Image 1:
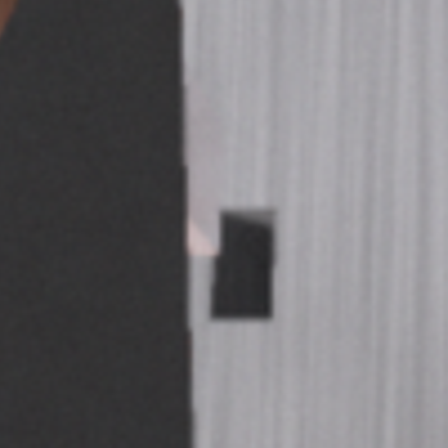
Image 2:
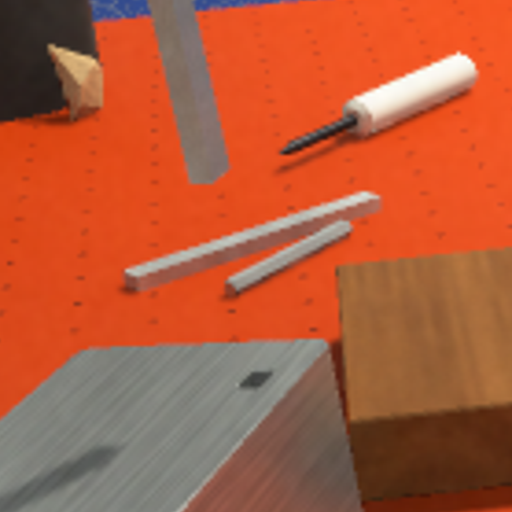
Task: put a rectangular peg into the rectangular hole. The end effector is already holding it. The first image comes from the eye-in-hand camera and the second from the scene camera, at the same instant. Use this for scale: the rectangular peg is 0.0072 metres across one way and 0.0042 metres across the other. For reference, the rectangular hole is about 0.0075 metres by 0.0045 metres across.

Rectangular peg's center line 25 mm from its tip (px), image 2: (176, 26)
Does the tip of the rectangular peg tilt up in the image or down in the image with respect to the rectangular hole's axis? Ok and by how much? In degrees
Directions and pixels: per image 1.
Down, 0.4°
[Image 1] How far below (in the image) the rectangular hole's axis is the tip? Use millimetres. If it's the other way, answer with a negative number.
0.0
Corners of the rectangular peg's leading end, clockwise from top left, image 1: (156, 129), (224, 129), (218, 255), (148, 255)
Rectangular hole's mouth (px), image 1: (243, 263)
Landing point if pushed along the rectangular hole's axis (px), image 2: (255, 378)
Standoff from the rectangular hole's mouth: 36.1 mm
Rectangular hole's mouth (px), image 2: (255, 378)
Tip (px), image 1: (187, 191)
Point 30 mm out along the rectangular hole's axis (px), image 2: (218, 212)
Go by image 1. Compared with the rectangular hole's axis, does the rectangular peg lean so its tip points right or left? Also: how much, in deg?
0.0°
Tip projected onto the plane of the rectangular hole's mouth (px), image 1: (243, 263)
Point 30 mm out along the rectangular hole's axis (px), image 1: (198, 205)
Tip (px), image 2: (210, 177)
